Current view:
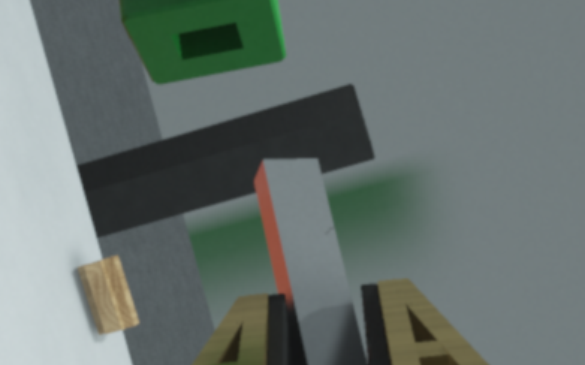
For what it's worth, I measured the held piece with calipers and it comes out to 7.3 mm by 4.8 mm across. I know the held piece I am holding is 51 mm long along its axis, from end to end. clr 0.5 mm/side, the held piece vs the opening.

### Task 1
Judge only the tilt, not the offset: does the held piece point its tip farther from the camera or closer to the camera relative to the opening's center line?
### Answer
Farther
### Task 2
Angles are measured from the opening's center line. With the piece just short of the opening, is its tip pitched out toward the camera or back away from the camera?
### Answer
Back away from the camera
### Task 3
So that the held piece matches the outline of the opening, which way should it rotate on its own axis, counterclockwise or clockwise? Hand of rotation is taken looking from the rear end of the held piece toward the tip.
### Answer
Counterclockwise
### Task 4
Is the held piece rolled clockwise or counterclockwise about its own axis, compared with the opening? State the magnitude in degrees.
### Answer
Clockwise, 24°
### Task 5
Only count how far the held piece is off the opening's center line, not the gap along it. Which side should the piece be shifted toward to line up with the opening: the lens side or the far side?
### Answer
the lens side
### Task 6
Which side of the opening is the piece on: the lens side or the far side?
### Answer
the far side
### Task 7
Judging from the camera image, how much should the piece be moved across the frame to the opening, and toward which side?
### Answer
7.5 mm toward the left
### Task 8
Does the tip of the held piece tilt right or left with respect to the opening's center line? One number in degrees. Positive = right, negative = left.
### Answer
-4
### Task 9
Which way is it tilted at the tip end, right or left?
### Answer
left
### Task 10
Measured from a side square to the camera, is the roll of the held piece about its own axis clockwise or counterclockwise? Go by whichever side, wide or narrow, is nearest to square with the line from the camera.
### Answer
Clockwise
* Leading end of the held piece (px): (285, 169)
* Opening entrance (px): (208, 41)
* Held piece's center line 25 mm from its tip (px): (326, 348)
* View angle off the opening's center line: 56°
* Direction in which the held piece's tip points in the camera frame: [-0.20, -0.92, 0.34]
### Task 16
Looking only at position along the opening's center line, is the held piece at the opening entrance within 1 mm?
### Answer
No
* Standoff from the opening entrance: 16.6 mm
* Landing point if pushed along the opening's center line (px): (268, 55)
